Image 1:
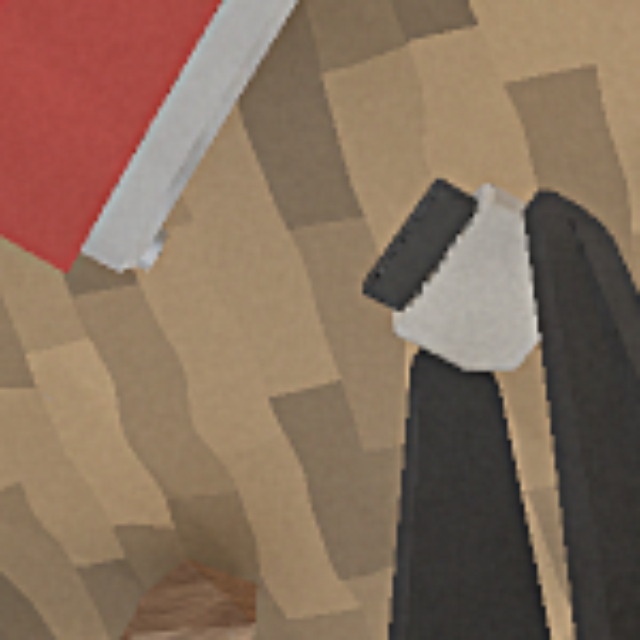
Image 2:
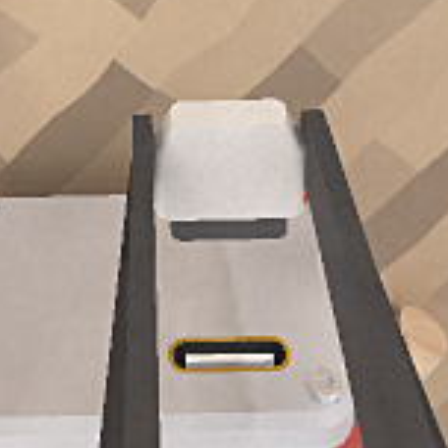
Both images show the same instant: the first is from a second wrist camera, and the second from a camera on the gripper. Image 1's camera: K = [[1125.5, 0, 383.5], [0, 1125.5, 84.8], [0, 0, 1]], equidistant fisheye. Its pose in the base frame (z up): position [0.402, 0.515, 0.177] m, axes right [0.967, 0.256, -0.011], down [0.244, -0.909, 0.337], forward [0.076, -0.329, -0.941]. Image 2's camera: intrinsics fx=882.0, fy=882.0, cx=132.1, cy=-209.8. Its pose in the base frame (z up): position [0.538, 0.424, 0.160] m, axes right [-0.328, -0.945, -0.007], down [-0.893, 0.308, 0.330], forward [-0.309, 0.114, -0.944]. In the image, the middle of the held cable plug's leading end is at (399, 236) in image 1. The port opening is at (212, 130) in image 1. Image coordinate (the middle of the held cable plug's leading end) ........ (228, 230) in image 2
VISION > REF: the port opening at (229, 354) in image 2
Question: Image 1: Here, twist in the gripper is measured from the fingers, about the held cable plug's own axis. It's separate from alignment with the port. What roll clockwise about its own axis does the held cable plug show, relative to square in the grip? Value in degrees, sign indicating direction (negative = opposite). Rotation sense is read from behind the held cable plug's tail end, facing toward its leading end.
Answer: 0
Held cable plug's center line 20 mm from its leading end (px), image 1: (522, 303)
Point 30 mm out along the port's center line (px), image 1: (409, 241)
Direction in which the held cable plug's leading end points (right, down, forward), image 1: [-0.85, -0.50, -0.17]
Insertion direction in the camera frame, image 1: [-0.85, -0.50, -0.17]
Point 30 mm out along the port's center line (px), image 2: (228, 223)
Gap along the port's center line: 28 mm
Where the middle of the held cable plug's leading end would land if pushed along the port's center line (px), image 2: (229, 354)
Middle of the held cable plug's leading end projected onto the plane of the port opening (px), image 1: (212, 130)
